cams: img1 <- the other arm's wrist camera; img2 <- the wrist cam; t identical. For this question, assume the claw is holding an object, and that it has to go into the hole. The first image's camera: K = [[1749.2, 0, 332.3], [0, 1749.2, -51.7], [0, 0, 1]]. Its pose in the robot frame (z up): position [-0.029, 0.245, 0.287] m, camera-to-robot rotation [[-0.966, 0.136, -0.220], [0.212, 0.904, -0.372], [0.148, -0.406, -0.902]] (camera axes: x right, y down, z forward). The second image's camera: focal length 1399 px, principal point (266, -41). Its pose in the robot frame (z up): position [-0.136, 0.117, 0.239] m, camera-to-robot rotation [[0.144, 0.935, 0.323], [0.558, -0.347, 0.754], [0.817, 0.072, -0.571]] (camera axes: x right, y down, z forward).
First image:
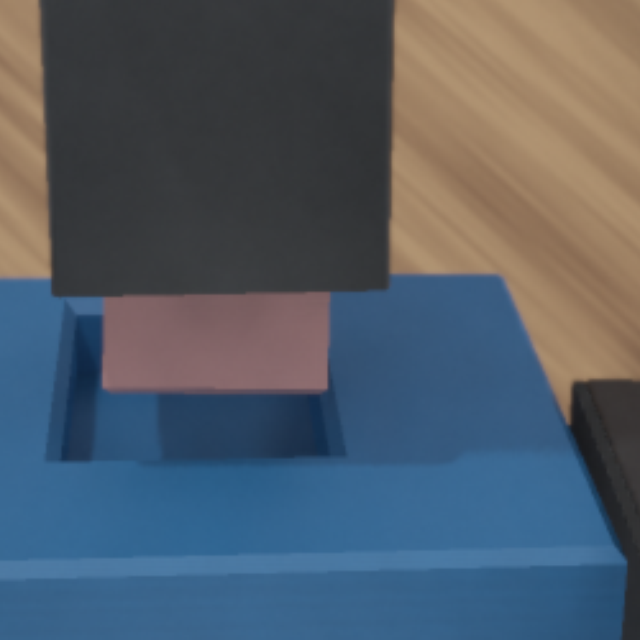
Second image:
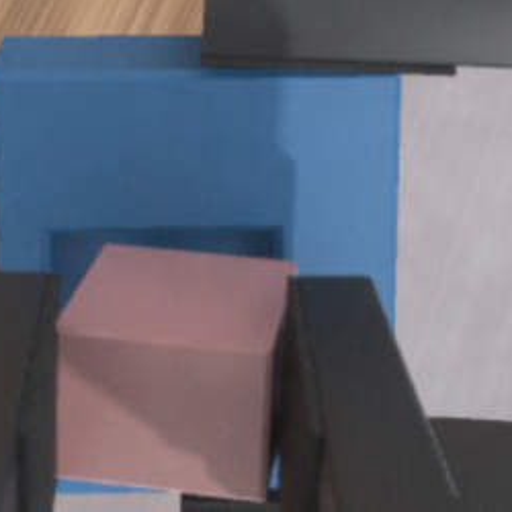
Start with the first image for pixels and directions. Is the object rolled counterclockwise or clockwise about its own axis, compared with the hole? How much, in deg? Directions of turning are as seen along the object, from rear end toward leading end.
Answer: Clockwise, 2°

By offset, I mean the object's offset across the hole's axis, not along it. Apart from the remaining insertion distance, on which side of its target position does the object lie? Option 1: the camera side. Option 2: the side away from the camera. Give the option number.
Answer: 1

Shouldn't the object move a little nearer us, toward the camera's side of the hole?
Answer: No

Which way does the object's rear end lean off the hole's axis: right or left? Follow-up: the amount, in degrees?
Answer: 0°

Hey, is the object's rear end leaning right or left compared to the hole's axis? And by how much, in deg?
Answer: 0°

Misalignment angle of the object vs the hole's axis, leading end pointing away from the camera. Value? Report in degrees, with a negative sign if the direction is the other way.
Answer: -11
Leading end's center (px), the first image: (215, 354)
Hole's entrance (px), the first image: (193, 370)
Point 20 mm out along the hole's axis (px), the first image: (197, 147)
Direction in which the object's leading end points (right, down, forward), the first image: [-0.03, 1.00, 0.05]
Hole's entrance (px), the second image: (162, 318)
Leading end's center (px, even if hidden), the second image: (199, 319)
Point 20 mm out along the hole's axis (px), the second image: (159, 406)
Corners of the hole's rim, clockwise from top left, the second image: (48, 237), (274, 233), (272, 396), (53, 401)
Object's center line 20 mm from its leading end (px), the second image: (163, 406)
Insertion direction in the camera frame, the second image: [-0.06, -0.21, 0.98]
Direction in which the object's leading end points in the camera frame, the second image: [0.14, -0.19, 0.97]
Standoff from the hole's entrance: 3.7 mm
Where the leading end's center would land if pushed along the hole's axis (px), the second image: (199, 304)
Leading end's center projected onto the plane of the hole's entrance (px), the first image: (214, 395)

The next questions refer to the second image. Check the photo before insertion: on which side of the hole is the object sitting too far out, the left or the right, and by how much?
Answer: The right, 4.3 mm

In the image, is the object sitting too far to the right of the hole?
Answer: Yes

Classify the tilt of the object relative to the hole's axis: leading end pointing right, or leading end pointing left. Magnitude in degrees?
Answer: Right, 11°
